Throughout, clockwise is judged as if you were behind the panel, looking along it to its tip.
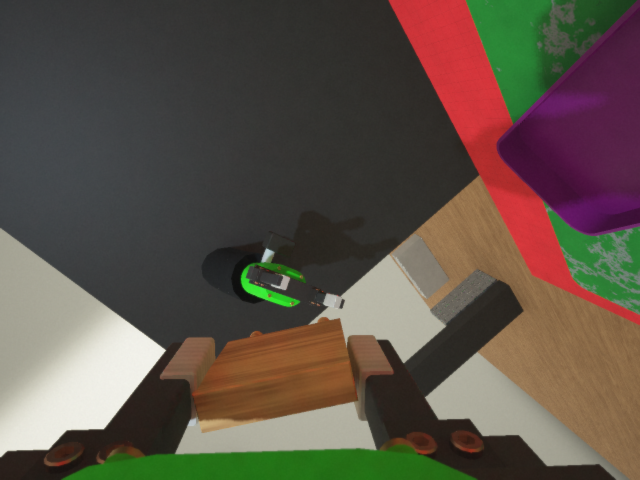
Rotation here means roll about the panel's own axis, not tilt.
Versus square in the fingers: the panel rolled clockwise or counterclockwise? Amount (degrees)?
Counterclockwise, 13°
